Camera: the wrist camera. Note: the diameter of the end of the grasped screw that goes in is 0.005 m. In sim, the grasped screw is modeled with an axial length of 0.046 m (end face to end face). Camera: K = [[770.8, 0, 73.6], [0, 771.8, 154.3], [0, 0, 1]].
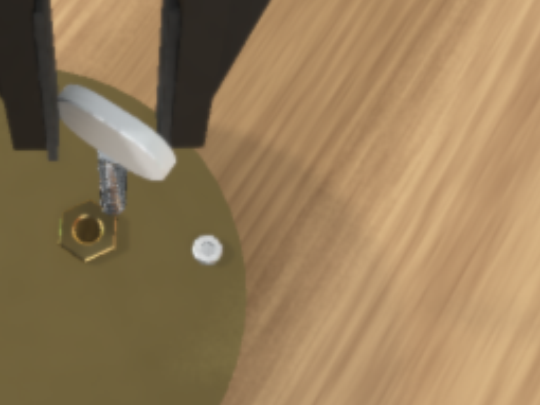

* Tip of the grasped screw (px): (113, 204)
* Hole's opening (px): (87, 229)
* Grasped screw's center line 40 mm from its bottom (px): (113, 131)
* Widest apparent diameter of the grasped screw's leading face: 25 px
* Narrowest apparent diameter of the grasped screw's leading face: 24 px
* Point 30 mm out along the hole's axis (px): (82, 191)
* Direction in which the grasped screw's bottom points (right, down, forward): [0.05, 0.33, 0.94]

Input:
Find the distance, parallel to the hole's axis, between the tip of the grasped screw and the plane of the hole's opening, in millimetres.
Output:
Hard to tell from nearly end-on: about 7 to 25 mm. A side view would help.
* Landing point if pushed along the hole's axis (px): (113, 230)
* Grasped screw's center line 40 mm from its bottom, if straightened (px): (113, 131)

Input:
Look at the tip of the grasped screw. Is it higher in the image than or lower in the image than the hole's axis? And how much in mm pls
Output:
Lower, 0.2 mm

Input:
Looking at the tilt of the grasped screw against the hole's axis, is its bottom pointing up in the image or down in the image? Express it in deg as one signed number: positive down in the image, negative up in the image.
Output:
0

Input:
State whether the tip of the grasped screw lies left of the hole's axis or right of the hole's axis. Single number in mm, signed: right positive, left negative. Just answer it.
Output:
5.6

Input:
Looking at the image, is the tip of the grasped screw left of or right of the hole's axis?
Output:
Right
